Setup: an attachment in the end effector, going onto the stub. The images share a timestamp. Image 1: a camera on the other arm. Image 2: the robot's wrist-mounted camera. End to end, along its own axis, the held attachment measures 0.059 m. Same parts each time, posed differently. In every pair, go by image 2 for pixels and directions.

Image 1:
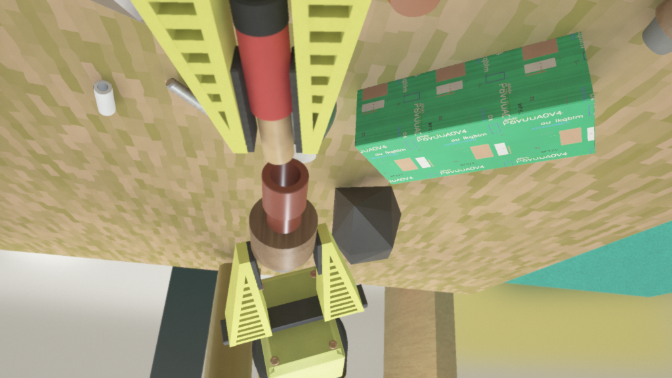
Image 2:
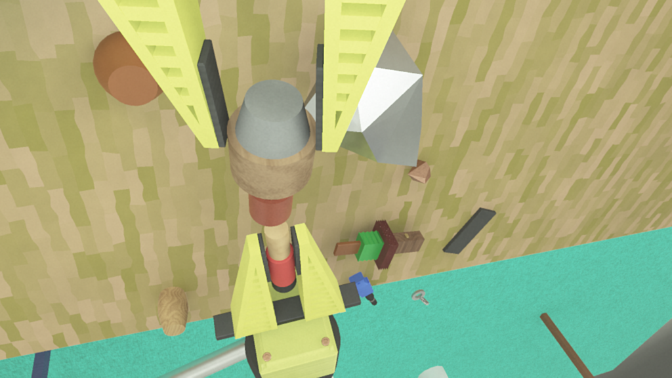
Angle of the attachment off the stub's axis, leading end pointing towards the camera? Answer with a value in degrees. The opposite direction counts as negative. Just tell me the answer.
-2
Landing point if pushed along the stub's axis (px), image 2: (273, 225)
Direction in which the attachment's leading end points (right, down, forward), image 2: [-0.14, 0.55, 0.83]
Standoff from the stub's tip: 13.7 mm

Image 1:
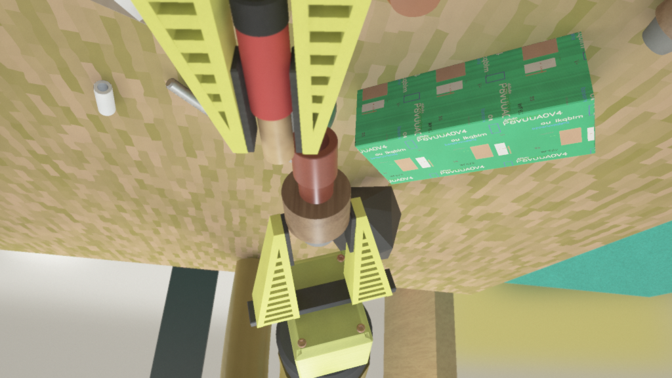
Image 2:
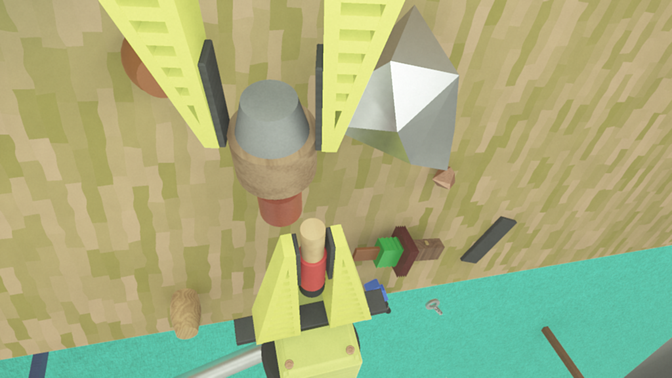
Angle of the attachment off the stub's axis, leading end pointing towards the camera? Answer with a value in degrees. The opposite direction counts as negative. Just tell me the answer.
-1
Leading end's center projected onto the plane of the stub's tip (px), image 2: (281, 214)
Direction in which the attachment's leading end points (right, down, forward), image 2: [-0.05, 0.55, 0.83]
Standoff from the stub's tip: 4.2 mm

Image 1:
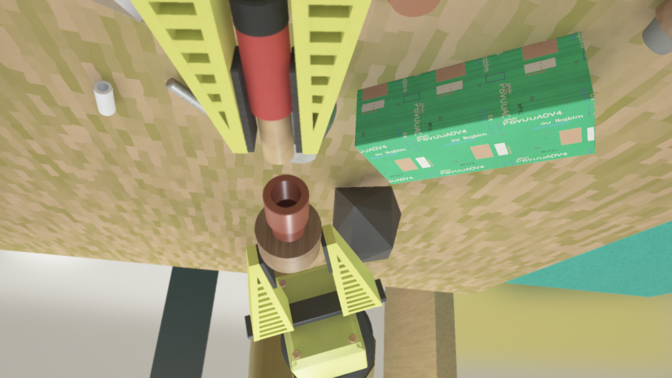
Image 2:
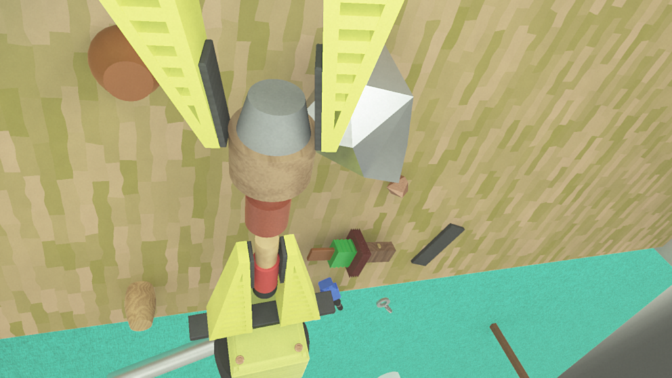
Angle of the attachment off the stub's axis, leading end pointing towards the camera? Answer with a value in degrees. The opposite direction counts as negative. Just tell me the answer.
+7
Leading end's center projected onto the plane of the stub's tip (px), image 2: (265, 243)
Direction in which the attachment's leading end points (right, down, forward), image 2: [-0.16, 0.64, 0.75]
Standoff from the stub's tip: 19.9 mm
